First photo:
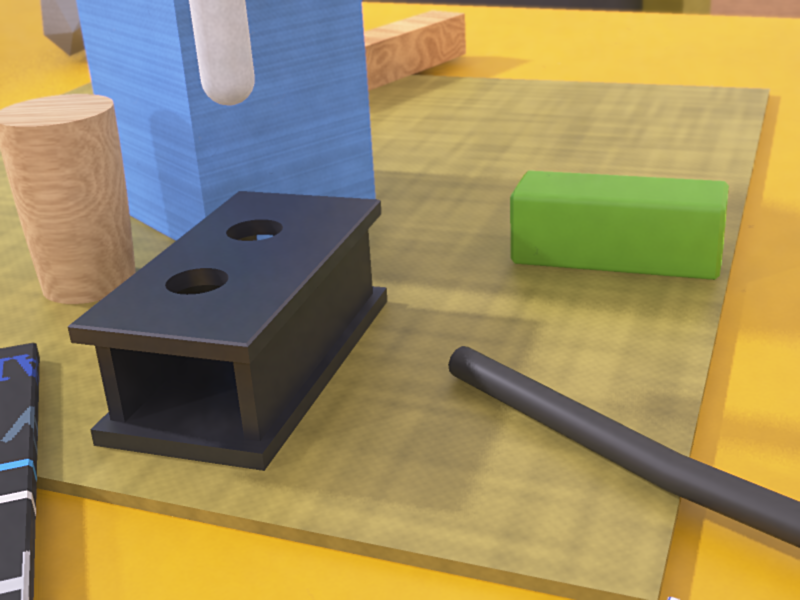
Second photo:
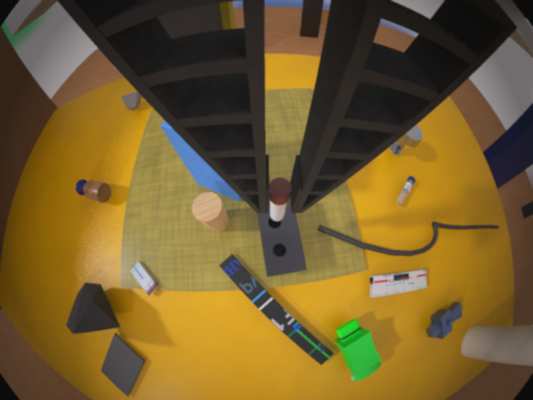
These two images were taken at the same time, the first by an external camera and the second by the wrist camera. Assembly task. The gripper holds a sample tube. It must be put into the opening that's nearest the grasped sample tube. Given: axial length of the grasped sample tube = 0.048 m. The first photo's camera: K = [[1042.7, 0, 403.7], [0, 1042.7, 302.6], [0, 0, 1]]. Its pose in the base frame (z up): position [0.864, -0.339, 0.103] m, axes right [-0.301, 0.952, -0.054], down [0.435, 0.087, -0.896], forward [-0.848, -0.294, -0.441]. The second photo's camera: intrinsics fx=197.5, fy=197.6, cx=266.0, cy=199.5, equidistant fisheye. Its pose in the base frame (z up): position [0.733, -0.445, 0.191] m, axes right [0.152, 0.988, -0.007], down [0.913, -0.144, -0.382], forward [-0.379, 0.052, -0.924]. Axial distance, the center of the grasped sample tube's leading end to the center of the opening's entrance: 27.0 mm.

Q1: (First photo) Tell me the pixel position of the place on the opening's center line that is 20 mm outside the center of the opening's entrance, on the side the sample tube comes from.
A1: (242, 134)
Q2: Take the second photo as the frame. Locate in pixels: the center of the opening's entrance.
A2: (274, 222)
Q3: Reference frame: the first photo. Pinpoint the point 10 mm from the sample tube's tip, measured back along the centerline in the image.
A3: (224, 51)
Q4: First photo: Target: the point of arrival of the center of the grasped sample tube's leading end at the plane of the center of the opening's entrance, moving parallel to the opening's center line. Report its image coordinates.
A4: (248, 236)
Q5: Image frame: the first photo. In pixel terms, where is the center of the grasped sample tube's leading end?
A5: (231, 104)
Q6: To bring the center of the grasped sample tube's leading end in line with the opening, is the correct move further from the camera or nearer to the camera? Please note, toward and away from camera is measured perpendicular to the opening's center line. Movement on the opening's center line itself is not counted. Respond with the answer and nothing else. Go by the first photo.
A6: Further
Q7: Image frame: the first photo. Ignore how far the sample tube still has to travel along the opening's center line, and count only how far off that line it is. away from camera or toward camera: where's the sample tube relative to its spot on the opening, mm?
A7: toward camera, 3.0 mm
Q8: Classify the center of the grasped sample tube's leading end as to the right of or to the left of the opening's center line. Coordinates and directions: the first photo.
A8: Left
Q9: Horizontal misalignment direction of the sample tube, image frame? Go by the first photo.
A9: left
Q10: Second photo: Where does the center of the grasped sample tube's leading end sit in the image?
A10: (276, 216)
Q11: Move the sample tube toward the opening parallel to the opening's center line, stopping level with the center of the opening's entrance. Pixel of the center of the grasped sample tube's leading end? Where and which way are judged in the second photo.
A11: (275, 225)
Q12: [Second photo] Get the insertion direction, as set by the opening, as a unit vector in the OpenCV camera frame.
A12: [0.01, 0.38, 0.92]
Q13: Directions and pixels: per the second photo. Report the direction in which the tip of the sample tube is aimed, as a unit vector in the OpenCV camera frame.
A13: [0.01, 0.38, 0.92]
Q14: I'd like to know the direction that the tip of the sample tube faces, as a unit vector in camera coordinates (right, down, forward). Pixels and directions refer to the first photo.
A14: [0.06, 0.90, 0.44]
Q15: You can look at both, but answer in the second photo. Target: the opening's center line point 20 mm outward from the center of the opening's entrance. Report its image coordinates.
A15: (275, 215)
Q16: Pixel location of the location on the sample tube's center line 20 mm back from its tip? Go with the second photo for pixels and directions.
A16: (278, 206)
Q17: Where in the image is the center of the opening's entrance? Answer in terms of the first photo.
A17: (254, 229)
